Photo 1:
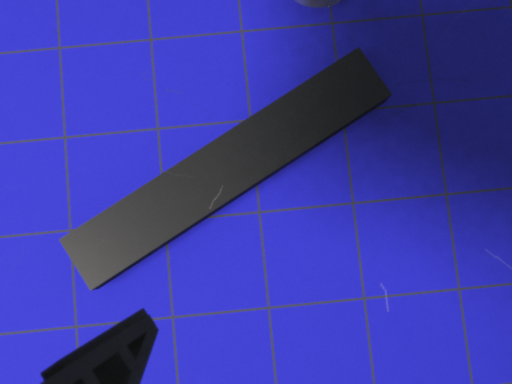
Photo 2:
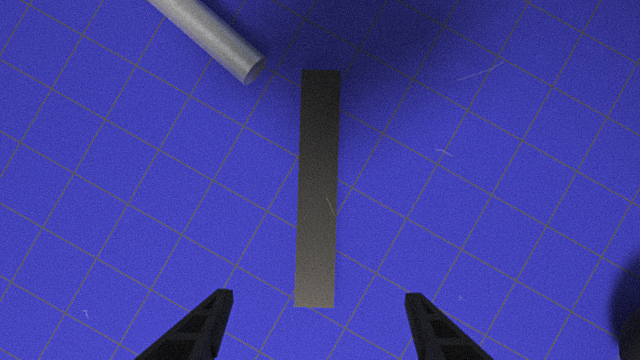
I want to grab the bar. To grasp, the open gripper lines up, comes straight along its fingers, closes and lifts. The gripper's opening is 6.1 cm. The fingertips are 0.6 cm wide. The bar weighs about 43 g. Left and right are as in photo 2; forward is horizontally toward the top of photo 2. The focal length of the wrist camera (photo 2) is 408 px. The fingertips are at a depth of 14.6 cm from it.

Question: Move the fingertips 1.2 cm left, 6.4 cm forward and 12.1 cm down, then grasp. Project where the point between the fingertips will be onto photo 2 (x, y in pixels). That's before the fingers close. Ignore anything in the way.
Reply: (301, 149)

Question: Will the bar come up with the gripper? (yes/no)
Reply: yes

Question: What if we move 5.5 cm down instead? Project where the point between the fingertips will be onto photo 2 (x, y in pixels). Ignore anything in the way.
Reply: (319, 266)

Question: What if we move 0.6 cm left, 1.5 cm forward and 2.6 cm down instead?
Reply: (305, 243)

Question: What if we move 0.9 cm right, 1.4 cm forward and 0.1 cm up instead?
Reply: (343, 258)

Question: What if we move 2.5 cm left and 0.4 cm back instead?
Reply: (247, 306)

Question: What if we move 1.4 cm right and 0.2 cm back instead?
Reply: (359, 301)

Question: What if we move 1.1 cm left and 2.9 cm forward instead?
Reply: (288, 214)

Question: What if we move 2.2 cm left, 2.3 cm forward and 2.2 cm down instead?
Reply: (266, 227)

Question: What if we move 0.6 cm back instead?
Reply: (319, 314)
